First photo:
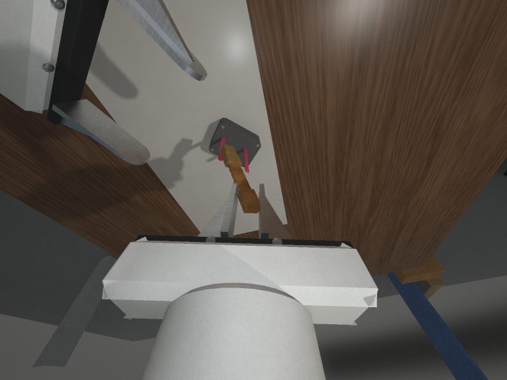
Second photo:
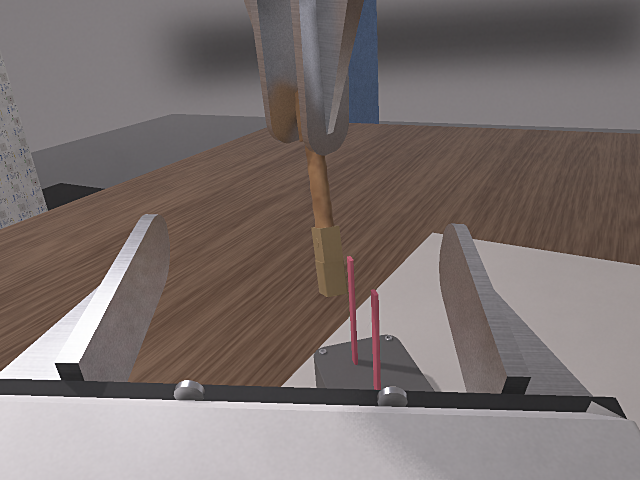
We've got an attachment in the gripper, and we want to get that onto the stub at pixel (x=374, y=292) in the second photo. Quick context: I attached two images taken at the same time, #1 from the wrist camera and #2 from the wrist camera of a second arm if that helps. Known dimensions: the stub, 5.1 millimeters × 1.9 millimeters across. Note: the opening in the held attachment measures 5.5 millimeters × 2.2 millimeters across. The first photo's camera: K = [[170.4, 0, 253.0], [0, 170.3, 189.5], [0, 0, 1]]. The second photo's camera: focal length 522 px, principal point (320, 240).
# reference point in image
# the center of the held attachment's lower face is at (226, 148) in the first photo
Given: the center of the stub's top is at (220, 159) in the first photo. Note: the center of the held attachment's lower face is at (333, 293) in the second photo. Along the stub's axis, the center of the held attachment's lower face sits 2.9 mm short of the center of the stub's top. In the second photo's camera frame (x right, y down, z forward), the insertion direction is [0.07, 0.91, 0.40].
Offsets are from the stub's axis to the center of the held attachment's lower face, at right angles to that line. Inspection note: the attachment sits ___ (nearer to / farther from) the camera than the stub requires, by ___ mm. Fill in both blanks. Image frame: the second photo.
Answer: Nearer to, 4.6 mm

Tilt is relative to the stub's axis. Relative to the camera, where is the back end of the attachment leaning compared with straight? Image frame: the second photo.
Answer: Away from the camera

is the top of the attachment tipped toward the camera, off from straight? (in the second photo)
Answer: no

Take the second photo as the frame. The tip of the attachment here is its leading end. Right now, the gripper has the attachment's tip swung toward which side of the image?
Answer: Right

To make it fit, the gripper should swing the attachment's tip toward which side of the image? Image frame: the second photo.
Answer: Left

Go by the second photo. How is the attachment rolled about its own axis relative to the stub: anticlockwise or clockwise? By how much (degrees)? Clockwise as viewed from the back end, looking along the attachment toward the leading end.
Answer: 2° anticlockwise

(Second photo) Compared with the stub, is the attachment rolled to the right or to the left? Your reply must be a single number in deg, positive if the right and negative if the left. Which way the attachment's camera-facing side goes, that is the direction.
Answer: 2

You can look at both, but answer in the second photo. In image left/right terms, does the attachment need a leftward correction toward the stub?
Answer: No

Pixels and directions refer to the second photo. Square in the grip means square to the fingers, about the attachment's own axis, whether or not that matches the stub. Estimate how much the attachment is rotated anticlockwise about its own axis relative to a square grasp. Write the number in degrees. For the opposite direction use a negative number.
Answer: -29

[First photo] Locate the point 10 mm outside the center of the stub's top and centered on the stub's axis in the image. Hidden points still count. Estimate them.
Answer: (219, 164)

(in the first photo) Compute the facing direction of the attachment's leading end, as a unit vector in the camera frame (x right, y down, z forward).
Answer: [-0.34, -0.73, 0.59]

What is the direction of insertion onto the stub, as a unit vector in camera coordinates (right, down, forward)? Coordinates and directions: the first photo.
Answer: [-0.07, -0.64, 0.76]

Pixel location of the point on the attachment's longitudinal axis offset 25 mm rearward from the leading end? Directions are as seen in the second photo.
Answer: (325, 231)

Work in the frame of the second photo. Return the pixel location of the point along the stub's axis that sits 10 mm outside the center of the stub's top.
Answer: (374, 270)

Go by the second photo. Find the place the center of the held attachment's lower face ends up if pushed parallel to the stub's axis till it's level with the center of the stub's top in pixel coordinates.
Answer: (333, 299)

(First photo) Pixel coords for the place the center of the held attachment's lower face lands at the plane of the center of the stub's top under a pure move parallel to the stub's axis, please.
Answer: (226, 147)
